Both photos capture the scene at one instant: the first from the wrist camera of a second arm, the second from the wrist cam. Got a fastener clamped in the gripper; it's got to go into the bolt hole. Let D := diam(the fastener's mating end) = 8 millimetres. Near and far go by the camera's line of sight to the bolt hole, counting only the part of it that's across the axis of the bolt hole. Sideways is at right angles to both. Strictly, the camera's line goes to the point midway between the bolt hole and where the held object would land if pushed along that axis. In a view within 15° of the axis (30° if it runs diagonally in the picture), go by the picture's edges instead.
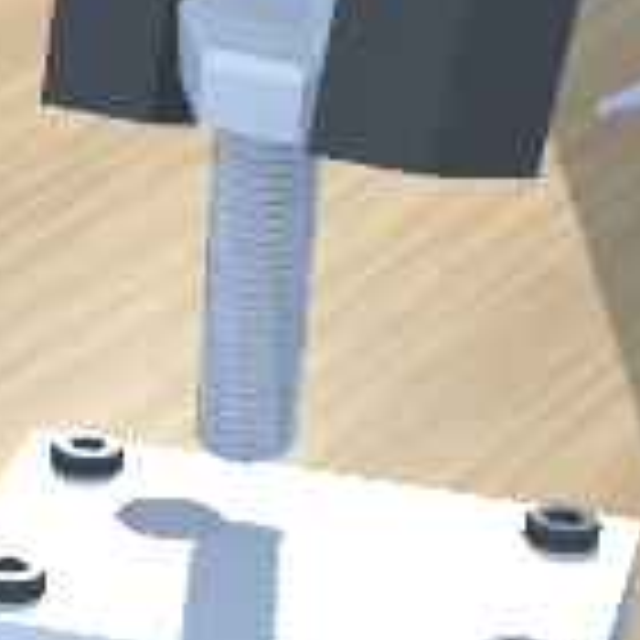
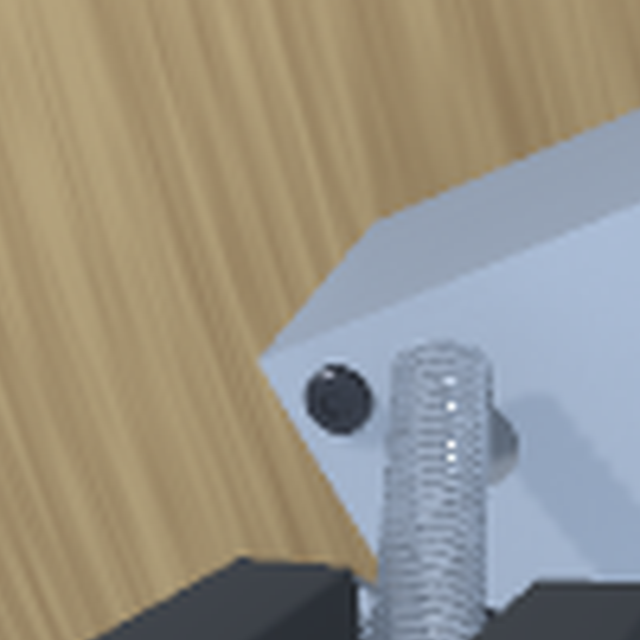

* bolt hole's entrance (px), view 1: x=170, y=517
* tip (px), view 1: x=246, y=432
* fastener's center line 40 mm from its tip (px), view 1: x=277, y=23
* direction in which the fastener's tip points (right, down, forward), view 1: [0.10, 0.66, 0.74]
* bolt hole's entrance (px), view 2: x=469, y=442
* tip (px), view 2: x=444, y=370
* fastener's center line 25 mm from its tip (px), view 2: x=428, y=623
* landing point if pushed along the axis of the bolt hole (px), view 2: x=460, y=345
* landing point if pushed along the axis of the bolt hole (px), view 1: x=240, y=486
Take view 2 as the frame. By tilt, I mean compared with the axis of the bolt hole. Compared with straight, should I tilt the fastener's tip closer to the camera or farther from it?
Farther from the camera.
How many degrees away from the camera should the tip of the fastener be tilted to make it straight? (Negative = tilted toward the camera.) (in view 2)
10°
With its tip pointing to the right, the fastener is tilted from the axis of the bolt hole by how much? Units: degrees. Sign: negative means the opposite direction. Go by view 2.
-19
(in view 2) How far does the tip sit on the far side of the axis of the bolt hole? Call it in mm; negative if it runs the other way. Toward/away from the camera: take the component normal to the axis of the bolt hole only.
-7.5
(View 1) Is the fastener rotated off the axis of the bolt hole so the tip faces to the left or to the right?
right
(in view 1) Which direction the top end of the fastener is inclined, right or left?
It is inclined to the left.
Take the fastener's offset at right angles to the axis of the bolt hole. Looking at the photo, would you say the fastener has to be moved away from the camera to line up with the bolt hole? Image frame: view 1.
No
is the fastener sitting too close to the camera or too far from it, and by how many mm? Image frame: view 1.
too far from the camera, 7.3 mm
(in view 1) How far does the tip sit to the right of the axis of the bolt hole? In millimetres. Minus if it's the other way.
5.1
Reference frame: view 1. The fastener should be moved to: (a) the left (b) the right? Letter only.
a
